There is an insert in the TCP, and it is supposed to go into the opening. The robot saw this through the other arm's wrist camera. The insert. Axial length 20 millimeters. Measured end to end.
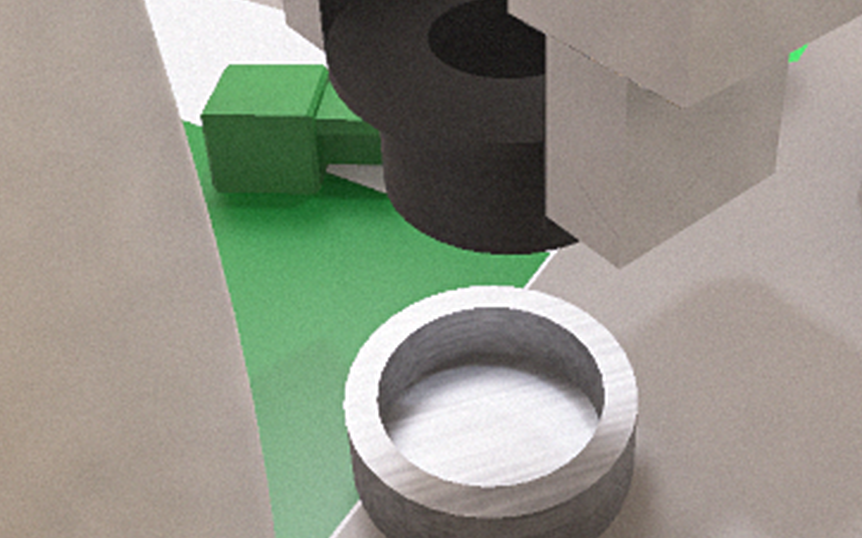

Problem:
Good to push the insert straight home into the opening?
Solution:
No. Shift the insert 3.4 mm to the left and 3.1 mm nearer to the camera. Then slide it straight in.
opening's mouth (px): (490, 388)
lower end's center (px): (508, 169)
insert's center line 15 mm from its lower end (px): (508, 71)
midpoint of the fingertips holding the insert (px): (499, 102)
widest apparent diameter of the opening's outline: 228 px
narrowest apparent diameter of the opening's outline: 178 px
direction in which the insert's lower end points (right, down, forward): [0.02, 0.87, 0.49]
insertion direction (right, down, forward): [0.04, 0.88, 0.48]
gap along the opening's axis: 36.5 mm
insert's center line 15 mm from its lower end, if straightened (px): (506, 70)
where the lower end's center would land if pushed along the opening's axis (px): (513, 371)
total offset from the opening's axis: 4.6 mm
